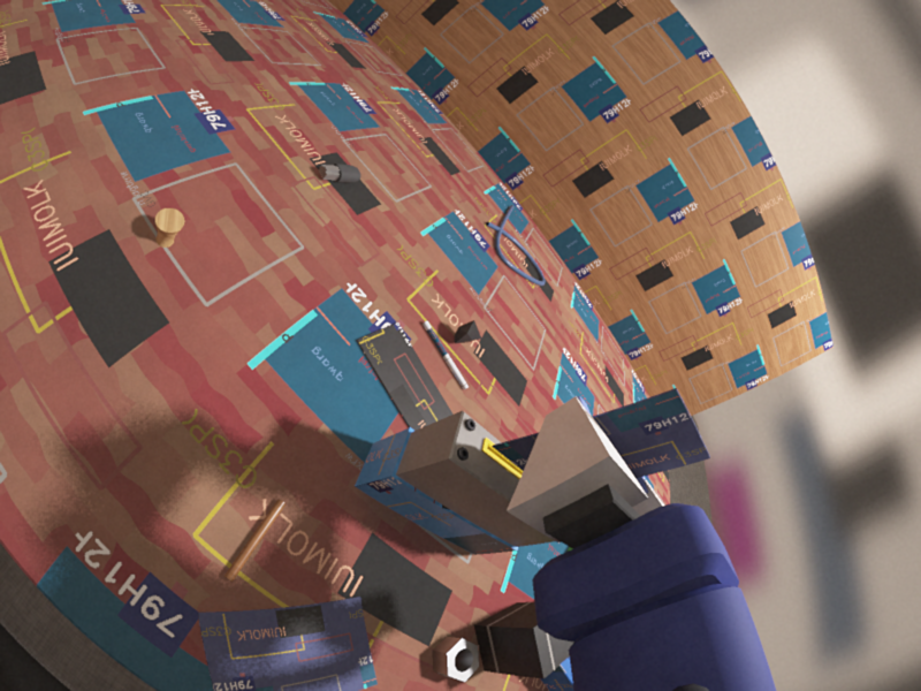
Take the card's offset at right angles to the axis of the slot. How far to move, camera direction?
4 mm away from the camera.
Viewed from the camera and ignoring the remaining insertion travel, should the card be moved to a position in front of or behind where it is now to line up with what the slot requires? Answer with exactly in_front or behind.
behind
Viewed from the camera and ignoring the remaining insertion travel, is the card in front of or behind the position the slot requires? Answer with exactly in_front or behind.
in_front
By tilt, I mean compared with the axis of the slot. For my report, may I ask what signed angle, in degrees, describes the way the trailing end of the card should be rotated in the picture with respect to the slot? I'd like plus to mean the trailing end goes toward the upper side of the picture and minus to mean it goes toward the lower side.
+4°
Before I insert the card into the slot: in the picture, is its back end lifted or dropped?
Dropped
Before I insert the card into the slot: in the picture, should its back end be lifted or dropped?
Lifted
